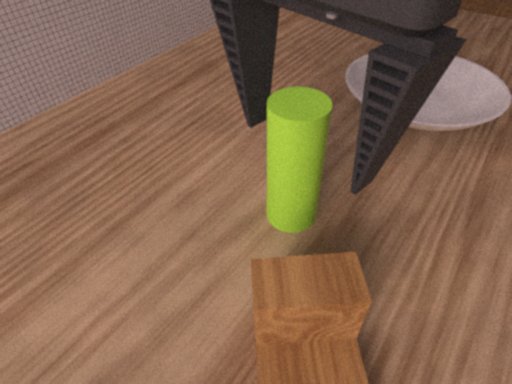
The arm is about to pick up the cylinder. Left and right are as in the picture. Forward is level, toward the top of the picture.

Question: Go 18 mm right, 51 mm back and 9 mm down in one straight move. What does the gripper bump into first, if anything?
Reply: The cylinder
